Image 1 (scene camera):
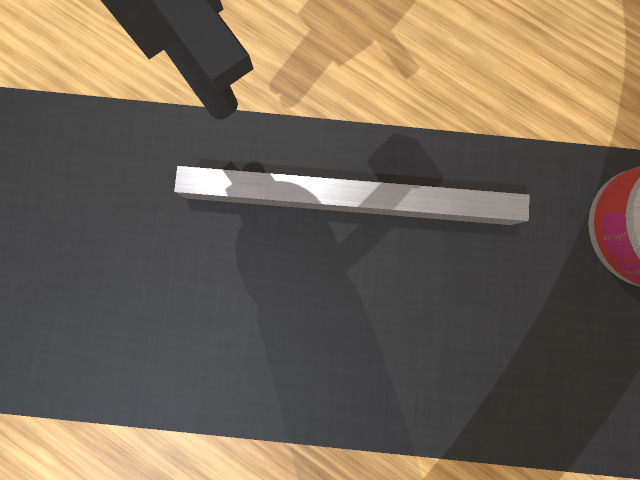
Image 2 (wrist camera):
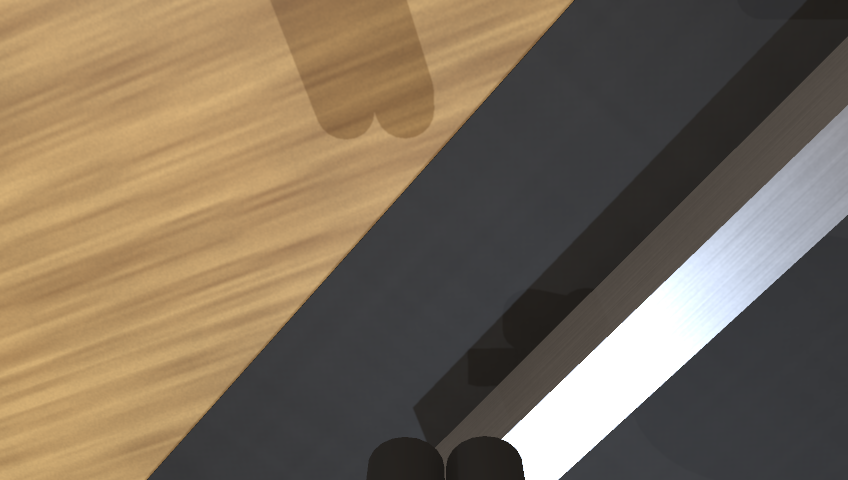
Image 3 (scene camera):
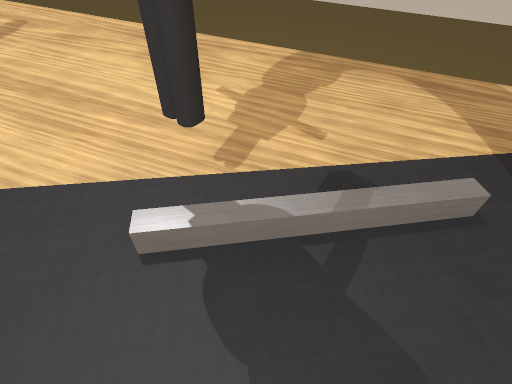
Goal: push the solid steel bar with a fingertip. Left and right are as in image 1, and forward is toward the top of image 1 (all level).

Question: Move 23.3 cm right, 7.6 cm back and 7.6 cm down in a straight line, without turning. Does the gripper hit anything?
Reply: Yes
